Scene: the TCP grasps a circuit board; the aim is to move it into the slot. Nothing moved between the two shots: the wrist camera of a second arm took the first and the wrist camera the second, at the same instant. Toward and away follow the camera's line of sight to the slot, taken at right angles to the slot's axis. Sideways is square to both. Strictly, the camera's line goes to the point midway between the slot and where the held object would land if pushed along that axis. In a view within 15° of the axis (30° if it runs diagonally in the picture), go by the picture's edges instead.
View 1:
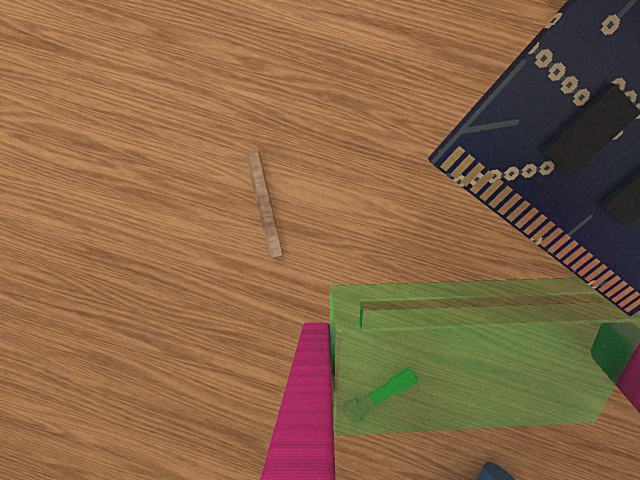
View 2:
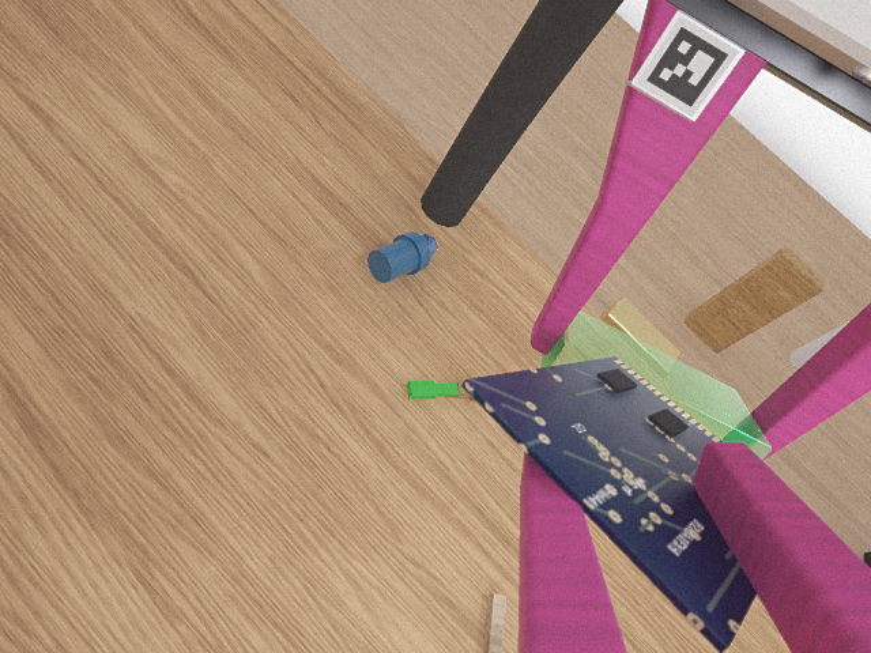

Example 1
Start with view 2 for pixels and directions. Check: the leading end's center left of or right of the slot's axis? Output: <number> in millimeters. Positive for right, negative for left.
8.9

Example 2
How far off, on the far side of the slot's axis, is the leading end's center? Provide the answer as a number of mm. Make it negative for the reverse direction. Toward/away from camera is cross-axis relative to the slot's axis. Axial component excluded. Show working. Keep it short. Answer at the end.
View 2: leading end at (697, 425), slot at (654, 415)
View 1: leading end at (540, 247), slot at (483, 300)
Let g be the gap along the axis, d the offset away from view 2's camera, and s the offset to the right in view 2
s ≈ 8.9 mm
In view 2 it looks 4.4 mm out along the axis: 0.55 g + 0.84 d - 0.04 s = 4.4
In view 1 it looks 10.7 mm out along the axis: 0.82 g + 0.08 d - 0.57 s = 10.7
Solving: g = 20.0 mm, d = -7.4 mm
Answer: -7.4

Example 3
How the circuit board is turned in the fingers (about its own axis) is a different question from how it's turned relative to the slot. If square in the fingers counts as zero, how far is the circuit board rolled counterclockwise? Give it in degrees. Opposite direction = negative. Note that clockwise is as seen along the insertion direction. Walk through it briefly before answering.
Across its leading end, its midline runs from (615, 360) to (798, 505)
Square in the fingers, that would run from (598, 410) to (826, 445)
So it's rolled about 34° clockwise
Answer: -34

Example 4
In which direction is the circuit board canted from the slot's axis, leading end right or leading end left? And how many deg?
Right, 20 degrees

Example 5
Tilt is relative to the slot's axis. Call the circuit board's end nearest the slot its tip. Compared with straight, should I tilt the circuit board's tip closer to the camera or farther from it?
Closer to the camera.

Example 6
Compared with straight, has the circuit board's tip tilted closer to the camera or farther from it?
Farther from the camera.
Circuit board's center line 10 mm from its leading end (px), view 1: (595, 201)
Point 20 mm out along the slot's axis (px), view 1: (505, 215)
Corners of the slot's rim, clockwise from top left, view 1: (360, 300), (595, 292), (605, 301), (363, 309)
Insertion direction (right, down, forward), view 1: [0.00, 0.87, 0.50]
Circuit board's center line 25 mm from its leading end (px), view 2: (661, 445)
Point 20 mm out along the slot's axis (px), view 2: (668, 459)
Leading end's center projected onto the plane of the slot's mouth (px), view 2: (679, 384)
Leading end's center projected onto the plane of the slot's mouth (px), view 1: (510, 340)

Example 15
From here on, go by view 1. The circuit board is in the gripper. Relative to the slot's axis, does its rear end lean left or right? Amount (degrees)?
Right, 30 degrees

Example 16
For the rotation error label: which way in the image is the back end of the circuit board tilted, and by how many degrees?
Right, 30°
